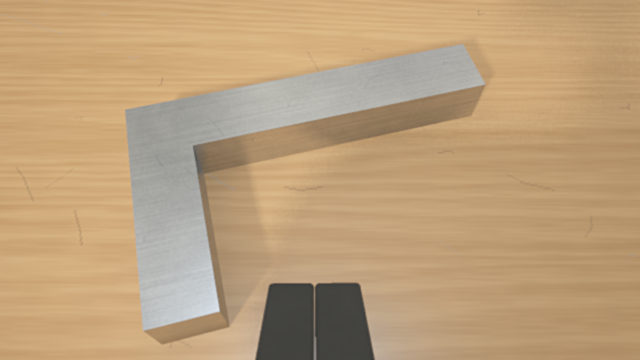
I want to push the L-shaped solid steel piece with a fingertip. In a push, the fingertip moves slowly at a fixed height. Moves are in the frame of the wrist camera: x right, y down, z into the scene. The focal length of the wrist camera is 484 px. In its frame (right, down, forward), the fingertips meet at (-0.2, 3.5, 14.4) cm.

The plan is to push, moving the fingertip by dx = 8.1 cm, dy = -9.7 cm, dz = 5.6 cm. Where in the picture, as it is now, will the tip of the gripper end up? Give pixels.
(512, 29)

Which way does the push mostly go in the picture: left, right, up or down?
up

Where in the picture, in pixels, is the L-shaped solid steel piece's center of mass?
(272, 148)

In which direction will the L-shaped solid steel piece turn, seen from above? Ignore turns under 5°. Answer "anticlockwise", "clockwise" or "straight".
anticlockwise
